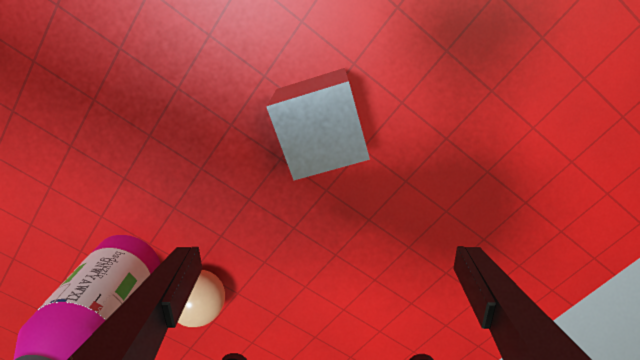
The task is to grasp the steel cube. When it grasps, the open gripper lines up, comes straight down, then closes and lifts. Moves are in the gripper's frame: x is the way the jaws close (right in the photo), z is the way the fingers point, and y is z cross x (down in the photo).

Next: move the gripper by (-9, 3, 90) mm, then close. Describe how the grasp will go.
A finger catches its edge, and pushes it aside.

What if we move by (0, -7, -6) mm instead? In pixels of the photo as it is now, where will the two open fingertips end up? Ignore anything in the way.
(192, 251) and (463, 251)

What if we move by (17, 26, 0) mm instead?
(259, 316) and (493, 317)

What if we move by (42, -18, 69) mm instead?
(327, 137) and (505, 136)

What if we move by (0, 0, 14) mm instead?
(212, 234) and (442, 233)

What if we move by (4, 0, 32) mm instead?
(234, 209) and (440, 208)

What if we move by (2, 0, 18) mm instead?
(220, 228) and (444, 227)

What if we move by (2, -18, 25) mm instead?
(220, 177) and (447, 176)
